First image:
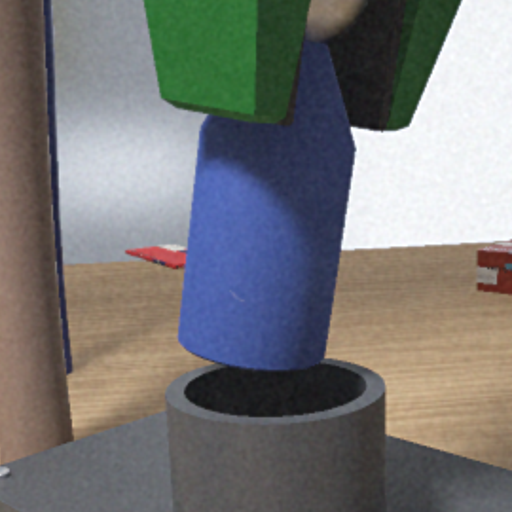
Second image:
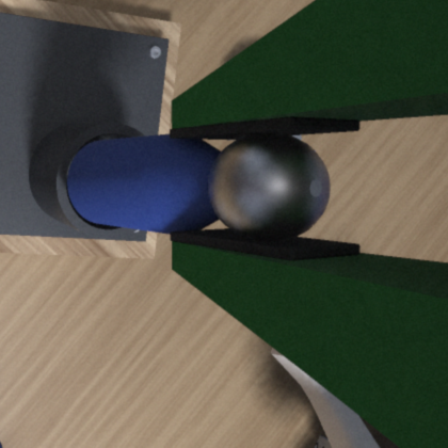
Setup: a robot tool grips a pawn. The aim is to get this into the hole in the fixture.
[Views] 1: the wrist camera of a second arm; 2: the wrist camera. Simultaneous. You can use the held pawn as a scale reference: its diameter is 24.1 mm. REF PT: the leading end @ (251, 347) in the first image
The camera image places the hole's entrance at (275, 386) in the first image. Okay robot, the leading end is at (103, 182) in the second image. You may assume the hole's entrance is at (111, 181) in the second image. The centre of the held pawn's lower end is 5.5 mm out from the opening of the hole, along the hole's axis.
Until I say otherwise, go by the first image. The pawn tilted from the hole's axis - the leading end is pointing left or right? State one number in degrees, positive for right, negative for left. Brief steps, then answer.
Leading end at (251, 347)
30 mm back along its center line: (275, 162)
If it were straight, that would be at (243, 160)
The difference has a component of 31.7 px right
At about 6.47 px/mm, that's 31.7 / 6.47 = 4.9 mm
Its back end leans asin(4.9 / 30) = 9° that way, so its leading end points left
Final answer: -9

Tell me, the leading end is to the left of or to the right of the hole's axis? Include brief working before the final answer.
Leading end at (251, 347), hole at (275, 386)
Gap along the axis ≈ 5.5 mm
Pushed straight in, it lands at (252, 379)
Its miss has a component of 22.4 px left
Scale that way ≈ 6.17 px/mm
Offset = 22.4 / 6.17 = 3.6 mm
Final answer: Left

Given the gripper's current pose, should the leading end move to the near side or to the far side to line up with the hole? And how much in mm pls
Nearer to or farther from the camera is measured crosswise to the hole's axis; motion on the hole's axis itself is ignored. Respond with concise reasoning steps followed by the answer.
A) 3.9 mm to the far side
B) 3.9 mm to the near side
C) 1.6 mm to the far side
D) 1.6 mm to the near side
The first image: leading end at (251, 347), hole at (275, 386)
The second image: leading end at (103, 182), hole at (111, 181)
Let g be the gap along the axis, d the offset away from the first image's camera, and s the offset to the right in the first image
s ≈ -3.6 mm
In the first image it looks 6.4 mm out along the axis: 0.95 g + 0.31 d = 6.4
In the second image it looks -2.3 mm out along the axis: 0.44 g - 0.72 d + 0.53 s = -2.3
Solving: g = 5.5 mm, d = 3.9 mm
Final answer: B
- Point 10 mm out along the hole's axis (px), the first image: (273, 325)
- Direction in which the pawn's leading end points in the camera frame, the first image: [-0.13, 0.96, 0.26]
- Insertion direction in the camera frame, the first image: [0.03, 0.97, 0.24]
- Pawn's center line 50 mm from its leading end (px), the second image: (236, 185)
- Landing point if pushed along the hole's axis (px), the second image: (95, 180)

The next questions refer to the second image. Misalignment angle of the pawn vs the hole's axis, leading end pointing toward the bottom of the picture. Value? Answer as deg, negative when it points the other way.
7

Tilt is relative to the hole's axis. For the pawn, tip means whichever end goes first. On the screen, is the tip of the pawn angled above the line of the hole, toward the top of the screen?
No

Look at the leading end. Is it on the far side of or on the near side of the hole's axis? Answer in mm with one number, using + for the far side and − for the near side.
-5.3

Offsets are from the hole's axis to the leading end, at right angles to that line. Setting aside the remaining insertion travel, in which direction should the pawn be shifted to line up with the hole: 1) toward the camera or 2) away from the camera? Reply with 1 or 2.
2
